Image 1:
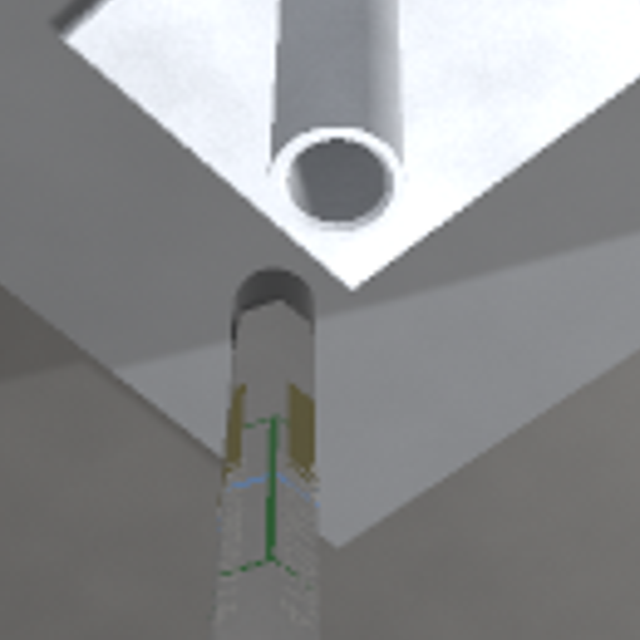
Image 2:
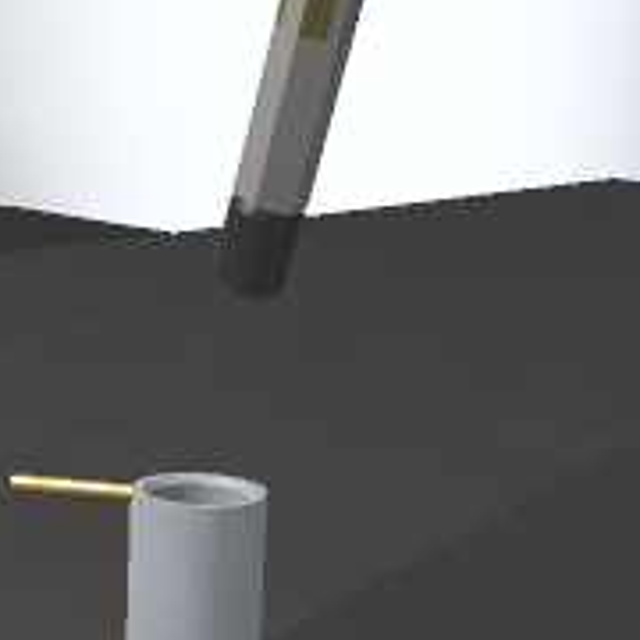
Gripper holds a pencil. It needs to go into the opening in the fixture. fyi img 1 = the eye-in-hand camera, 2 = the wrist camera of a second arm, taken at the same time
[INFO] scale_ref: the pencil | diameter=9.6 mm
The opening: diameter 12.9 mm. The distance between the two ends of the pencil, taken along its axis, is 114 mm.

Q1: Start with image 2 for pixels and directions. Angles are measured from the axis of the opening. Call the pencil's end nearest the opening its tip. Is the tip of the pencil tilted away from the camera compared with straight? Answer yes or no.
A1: yes
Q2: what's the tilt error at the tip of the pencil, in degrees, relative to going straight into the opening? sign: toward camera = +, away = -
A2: -12.5°
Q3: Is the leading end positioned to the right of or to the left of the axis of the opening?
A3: right
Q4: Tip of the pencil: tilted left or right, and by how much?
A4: Left by 11.1°
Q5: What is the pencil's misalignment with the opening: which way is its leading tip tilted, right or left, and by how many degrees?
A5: Left, 11.1 degrees
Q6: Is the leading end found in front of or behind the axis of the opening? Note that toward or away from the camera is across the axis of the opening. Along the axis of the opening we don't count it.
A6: behind
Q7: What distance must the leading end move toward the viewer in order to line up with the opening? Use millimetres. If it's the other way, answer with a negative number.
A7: 5.2
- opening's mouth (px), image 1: (336, 185)
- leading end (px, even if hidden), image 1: (274, 304)
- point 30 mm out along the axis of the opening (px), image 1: (335, 329)
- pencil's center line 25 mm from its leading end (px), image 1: (271, 386)
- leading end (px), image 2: (247, 285)
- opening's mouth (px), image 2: (199, 489)
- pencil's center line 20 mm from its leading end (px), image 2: (287, 132)
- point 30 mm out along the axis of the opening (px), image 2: (209, 252)
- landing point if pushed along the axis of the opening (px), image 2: (238, 481)
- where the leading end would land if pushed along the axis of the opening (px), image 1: (280, 184)
